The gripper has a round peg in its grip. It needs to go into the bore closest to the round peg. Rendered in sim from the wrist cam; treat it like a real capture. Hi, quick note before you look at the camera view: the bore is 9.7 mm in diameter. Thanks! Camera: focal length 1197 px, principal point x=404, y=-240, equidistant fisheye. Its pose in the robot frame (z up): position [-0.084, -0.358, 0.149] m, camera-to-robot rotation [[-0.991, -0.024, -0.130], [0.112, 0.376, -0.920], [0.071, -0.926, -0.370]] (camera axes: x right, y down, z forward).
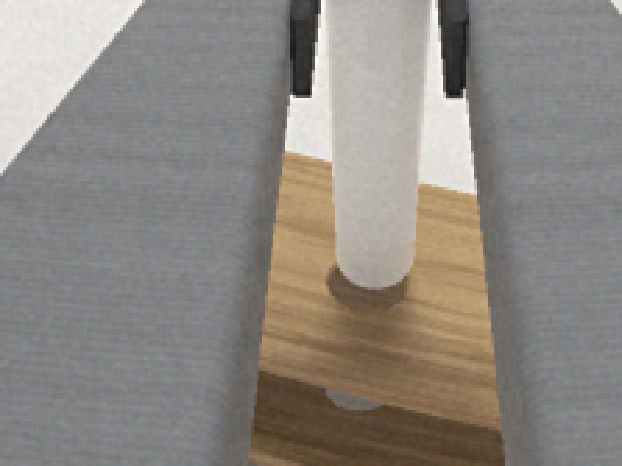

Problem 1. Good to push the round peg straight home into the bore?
No. Swing the round peg's upper end 20° farther from the camera, pivoting on its tip. Move the round peg 1 mm left and 1 mm closer to the camera. Then push it straight in.
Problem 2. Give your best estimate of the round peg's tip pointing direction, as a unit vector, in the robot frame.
[-0.08, -0.33, -0.94]
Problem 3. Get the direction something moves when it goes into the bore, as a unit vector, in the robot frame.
[0.00, 0.00, -1.00]
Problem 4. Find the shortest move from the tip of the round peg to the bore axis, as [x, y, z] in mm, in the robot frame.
[0.8, 0.7, 0.0]
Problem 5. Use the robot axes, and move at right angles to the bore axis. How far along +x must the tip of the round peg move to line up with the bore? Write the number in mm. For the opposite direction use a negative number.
1
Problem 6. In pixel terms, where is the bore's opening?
x=367, y=282
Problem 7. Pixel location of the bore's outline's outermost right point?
x=406, y=285
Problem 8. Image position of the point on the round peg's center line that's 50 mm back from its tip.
x=378, y=22
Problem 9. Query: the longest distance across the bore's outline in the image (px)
78 px
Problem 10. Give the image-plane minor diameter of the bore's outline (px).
55 px
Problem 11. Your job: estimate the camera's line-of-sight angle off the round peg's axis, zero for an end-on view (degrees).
25°
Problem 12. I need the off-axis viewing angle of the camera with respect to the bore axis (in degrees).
43°
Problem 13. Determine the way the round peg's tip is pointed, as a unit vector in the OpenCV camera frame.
[-0.02, 0.75, 0.66]
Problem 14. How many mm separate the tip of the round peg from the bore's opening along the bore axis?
4 mm
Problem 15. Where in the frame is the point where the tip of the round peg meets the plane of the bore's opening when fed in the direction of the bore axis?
x=373, y=278
